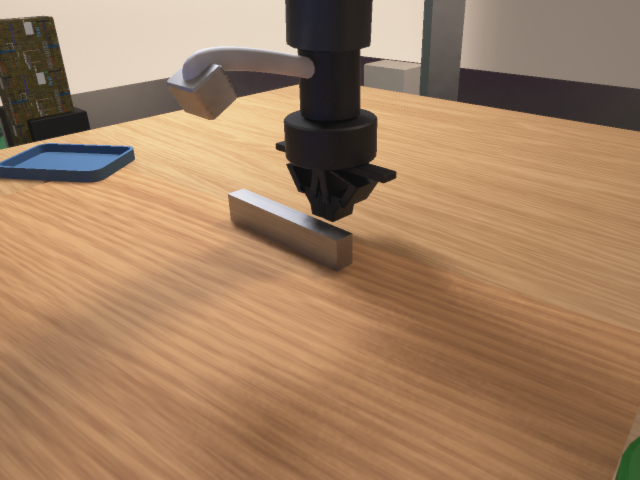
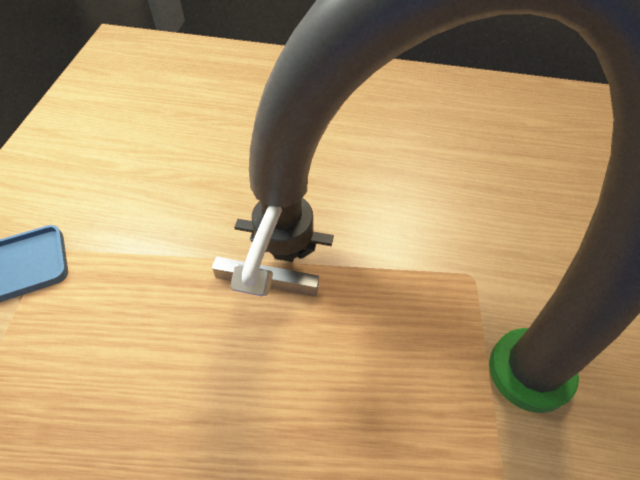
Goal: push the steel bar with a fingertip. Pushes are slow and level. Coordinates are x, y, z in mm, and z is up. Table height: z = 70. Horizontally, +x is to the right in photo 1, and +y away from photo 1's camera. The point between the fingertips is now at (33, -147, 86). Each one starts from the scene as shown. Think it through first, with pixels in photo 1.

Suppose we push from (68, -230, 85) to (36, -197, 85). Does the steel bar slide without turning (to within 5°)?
Center of mass: (285, 226)
Path: (385, 264) to (337, 243)
Looking along the push, its line passes 3 mm right of the center of mass.
That leaves almost no lever to turn it.
Answer: Yes

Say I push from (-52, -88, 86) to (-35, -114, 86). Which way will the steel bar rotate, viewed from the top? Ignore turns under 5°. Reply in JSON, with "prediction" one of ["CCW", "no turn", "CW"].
Center of mass: (285, 226)
Path: (237, 190) to (252, 200)
Looking along the push, its line passes 1 mm right of the center of mass.
That leaves almost no lever to turn it.
Answer: {"prediction": "no turn"}
